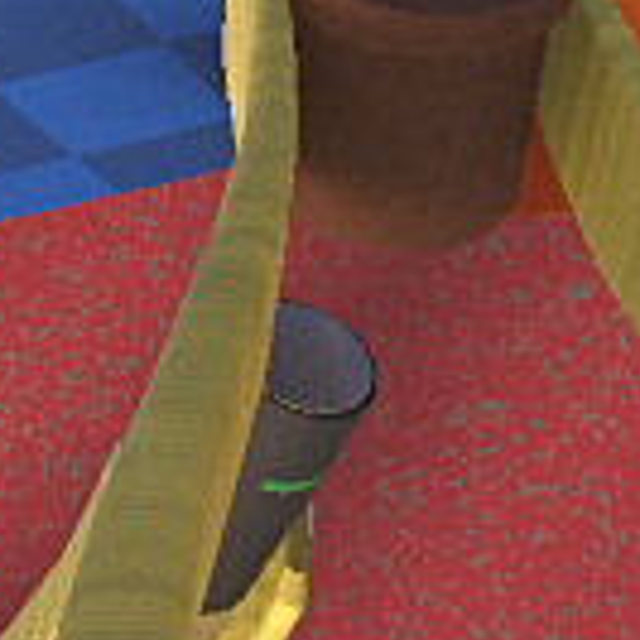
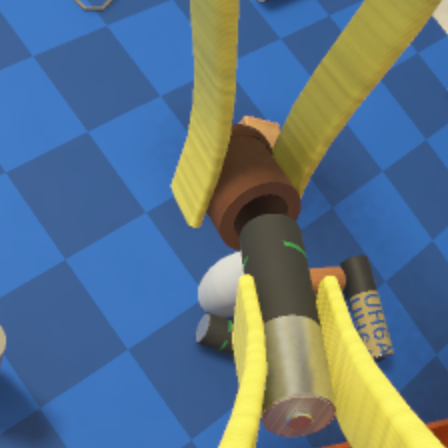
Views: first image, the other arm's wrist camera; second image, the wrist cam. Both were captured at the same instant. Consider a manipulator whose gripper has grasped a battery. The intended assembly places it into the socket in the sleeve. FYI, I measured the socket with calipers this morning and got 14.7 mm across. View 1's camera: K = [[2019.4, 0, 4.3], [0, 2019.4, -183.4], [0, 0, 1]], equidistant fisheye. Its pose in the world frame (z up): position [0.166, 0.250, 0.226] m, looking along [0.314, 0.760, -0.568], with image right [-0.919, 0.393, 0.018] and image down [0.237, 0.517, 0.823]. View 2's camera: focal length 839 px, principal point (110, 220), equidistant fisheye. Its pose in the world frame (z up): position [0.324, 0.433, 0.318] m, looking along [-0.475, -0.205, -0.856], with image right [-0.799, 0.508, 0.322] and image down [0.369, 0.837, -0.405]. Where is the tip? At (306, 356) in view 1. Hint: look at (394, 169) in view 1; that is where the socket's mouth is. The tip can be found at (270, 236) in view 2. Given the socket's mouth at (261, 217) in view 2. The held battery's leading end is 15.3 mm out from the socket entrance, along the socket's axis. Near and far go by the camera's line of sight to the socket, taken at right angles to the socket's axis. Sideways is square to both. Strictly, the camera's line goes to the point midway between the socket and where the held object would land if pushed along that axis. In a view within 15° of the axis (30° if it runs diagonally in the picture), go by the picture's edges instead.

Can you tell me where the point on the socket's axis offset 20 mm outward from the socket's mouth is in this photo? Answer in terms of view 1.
(370, 336)
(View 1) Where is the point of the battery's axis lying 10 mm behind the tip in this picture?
(264, 426)
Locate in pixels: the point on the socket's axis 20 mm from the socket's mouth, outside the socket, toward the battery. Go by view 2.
(295, 272)
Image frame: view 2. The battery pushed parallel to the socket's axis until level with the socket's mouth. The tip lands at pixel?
(244, 194)
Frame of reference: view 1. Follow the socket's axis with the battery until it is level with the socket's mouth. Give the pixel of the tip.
(322, 224)
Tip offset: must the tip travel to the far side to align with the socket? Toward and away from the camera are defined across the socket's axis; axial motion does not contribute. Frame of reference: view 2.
yes
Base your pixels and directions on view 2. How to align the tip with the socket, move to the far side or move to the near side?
far side
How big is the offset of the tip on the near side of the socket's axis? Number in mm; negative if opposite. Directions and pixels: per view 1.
+8.7
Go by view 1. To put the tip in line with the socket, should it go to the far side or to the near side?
far side
